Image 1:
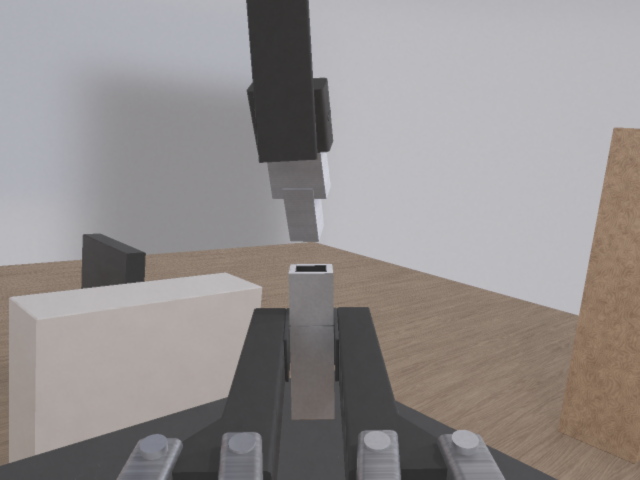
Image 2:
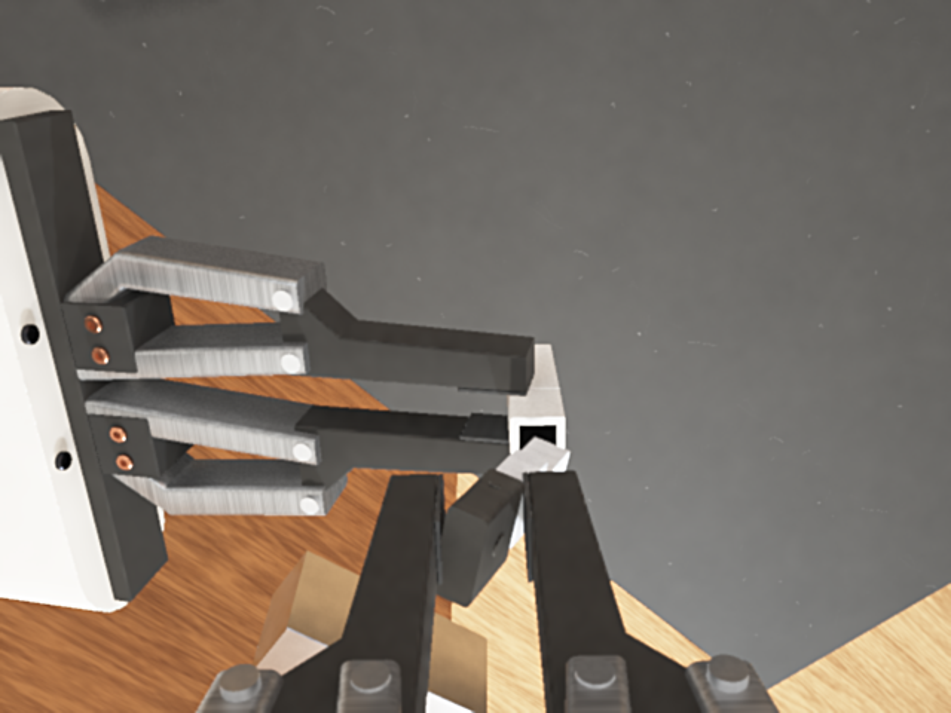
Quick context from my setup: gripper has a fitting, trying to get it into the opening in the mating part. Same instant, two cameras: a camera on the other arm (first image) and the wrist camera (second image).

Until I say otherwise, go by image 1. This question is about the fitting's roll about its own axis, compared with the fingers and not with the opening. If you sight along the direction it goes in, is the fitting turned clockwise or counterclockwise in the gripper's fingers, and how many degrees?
Clockwise, 13.2 degrees
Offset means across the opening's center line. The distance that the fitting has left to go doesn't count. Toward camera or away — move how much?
1.7 mm toward the camera.
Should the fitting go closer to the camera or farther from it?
Closer
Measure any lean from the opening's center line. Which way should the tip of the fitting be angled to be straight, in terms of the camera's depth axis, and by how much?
Toward the camera, 25.2°
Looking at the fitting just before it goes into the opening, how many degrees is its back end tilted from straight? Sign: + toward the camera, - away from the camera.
+25.2°
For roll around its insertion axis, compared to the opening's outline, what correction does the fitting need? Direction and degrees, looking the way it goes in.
Counterclockwise 11.9°
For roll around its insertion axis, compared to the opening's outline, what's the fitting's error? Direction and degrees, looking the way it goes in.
Clockwise 11.9°
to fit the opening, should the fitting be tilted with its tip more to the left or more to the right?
left
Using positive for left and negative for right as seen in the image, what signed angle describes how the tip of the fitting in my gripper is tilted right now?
-5.6°
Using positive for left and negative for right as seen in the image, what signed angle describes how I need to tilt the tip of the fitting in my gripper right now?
5.6°
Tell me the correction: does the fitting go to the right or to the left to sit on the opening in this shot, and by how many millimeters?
To the right, 0.8 millimeters
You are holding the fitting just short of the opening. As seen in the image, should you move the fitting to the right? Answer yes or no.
Yes
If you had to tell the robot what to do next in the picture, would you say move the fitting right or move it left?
I'd say move it right.
